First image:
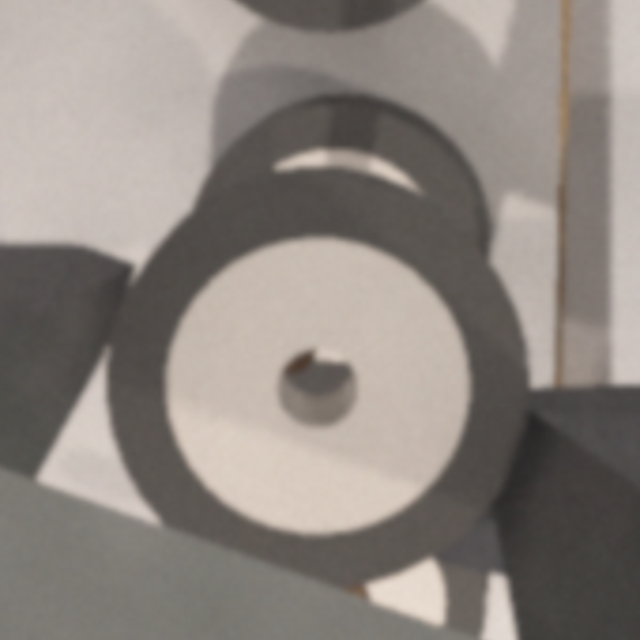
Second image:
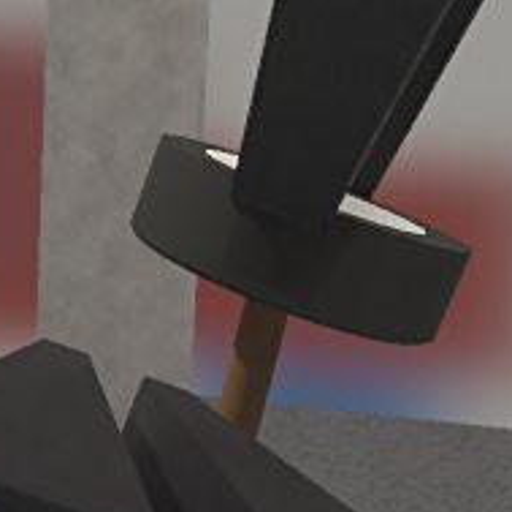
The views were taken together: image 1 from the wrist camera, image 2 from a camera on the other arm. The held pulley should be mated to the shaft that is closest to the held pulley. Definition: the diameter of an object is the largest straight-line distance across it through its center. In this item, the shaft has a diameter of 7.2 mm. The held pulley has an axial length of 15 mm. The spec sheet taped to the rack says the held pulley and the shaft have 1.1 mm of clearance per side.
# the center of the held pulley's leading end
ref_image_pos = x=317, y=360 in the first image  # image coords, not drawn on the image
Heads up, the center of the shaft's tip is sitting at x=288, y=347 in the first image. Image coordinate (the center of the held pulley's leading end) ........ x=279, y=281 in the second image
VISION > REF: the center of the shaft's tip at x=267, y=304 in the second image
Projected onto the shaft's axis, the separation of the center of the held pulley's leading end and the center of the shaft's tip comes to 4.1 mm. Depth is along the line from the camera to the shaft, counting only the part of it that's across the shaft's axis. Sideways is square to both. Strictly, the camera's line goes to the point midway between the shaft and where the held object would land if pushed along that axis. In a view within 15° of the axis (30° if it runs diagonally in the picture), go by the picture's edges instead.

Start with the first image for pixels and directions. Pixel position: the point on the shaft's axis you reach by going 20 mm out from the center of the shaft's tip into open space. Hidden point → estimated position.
x=260, y=400
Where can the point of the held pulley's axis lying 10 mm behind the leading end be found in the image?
x=317, y=379
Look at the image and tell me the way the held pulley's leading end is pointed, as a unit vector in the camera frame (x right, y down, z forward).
[0.01, -0.17, 0.98]
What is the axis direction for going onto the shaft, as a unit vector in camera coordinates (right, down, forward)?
[0.15, -0.26, 0.95]
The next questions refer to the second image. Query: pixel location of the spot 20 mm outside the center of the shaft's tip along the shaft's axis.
x=299, y=178
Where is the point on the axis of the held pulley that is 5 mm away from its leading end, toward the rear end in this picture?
x=291, y=250
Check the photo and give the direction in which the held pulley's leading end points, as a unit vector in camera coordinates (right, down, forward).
[-0.33, 0.91, 0.24]
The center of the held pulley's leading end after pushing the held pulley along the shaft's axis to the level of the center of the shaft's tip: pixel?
x=272, y=307
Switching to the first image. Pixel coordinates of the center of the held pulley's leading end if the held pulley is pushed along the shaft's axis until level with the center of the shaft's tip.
x=322, y=349
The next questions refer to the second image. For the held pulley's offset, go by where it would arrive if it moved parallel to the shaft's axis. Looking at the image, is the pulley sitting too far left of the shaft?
No
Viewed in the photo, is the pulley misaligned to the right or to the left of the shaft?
Right
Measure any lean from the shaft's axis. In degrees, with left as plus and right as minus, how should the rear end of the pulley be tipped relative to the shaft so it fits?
+7.1°
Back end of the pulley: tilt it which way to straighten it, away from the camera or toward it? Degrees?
Away from the camera, 6.8°
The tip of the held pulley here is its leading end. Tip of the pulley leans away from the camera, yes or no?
Yes
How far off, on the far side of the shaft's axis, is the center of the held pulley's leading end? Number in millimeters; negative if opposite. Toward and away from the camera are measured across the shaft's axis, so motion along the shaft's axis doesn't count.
-4
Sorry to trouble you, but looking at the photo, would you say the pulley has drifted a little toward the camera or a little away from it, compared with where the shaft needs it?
toward
